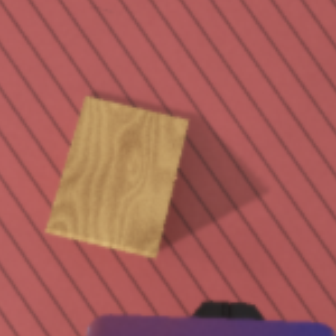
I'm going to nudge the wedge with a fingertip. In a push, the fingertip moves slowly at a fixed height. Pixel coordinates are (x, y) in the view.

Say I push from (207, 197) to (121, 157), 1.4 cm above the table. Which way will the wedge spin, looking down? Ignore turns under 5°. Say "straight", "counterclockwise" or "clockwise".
counterclockwise
